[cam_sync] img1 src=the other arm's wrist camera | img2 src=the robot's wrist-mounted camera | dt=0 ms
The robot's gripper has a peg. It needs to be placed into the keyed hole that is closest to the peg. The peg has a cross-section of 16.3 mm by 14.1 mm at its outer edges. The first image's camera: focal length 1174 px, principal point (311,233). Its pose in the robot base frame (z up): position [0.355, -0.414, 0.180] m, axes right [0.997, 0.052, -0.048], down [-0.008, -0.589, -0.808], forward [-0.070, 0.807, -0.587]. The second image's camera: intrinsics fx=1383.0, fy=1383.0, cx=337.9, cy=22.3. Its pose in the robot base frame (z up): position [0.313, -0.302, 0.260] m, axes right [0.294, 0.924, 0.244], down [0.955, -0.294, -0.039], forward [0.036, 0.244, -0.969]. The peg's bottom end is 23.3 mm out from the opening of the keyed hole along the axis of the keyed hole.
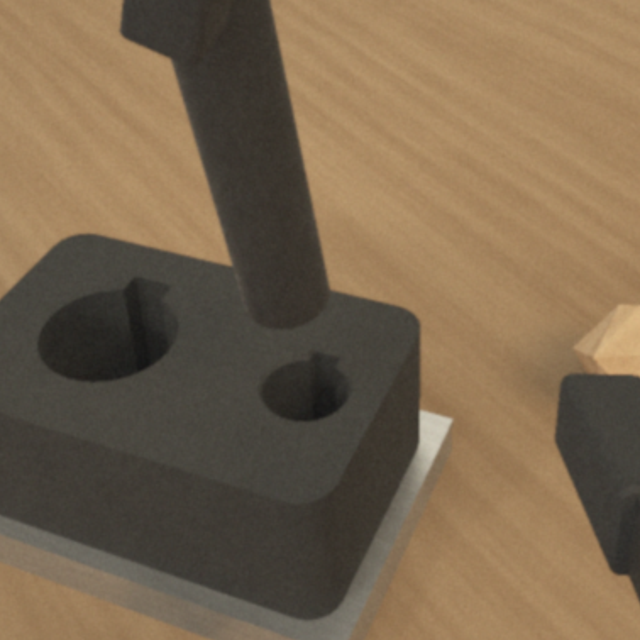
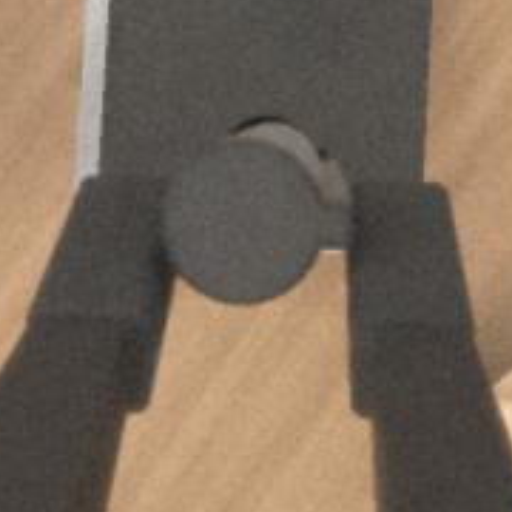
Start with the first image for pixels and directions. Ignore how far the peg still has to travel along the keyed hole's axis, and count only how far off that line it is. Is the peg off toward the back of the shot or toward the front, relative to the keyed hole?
Toward the front
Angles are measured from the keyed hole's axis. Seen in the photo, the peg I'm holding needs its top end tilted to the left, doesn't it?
No
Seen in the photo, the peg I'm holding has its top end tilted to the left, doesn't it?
Yes
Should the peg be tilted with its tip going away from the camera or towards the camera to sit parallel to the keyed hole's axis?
Towards
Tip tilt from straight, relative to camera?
12° away from the camera.
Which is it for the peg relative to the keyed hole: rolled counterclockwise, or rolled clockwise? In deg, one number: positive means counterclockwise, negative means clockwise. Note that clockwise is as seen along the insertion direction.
2
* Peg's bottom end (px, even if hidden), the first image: (287,297)
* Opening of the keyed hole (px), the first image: (305,387)
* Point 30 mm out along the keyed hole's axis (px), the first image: (295,249)
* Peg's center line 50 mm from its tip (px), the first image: (226,55)
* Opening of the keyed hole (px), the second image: (267,163)
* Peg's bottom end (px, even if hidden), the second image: (272,171)
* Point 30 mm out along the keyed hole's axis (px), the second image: (309,176)
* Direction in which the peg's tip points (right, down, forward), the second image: [-0.02, 0.06, 1.00]
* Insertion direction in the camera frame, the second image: [-0.24, 0.04, 0.97]
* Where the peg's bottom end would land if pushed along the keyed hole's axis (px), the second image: (243,162)
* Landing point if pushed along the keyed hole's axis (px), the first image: (295,402)
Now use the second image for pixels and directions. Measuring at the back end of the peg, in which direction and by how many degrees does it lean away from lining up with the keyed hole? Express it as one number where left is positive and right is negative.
+13°
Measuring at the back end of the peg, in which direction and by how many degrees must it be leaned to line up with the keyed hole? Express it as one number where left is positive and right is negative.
-13°
